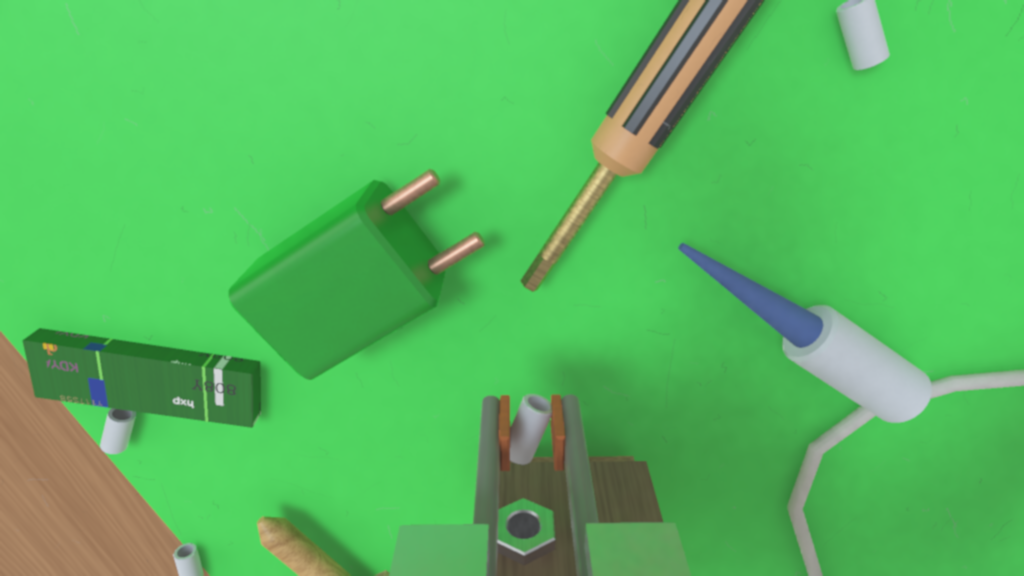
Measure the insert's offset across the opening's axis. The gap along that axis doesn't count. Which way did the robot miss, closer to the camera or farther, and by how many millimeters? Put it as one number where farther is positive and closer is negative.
-2.3 mm

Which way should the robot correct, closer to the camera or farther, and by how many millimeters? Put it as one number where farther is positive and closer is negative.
+2.3 mm

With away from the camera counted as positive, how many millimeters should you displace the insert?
2.3 mm

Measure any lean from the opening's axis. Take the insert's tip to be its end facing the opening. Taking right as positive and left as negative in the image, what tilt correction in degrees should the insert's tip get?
21°

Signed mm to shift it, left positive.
-1.5 mm

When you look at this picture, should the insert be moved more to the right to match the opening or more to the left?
right

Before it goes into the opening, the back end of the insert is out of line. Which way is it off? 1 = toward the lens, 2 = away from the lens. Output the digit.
2
